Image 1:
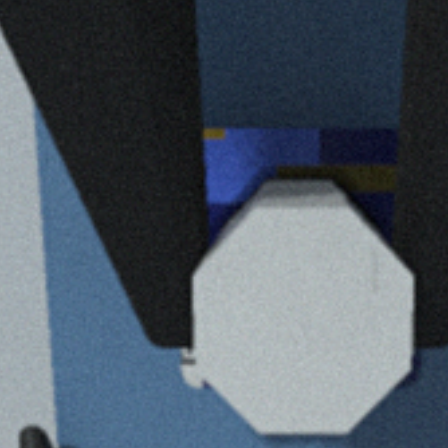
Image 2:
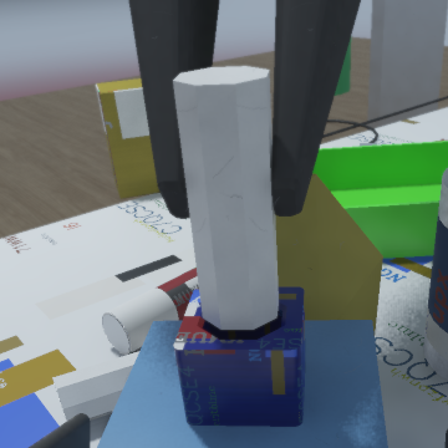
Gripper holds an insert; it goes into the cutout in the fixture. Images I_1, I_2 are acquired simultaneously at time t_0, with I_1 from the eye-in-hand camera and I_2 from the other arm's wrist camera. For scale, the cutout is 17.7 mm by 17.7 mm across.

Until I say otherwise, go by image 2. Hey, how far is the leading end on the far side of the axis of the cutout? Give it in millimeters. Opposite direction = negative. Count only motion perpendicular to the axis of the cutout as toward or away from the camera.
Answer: 0
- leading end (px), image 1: (299, 263)
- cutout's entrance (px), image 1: (301, 263)
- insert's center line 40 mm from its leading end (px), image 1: (302, 308)
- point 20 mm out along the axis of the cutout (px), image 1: (301, 282)
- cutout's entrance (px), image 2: (242, 315)
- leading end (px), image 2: (241, 309)
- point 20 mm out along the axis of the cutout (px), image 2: (235, 234)
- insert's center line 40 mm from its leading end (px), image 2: (226, 128)
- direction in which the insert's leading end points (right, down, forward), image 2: [0.05, 0.83, 0.56]
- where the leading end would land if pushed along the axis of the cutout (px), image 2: (241, 315)
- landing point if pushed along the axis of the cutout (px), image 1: (299, 261)
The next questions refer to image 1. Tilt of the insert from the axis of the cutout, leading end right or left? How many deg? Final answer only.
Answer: 0°
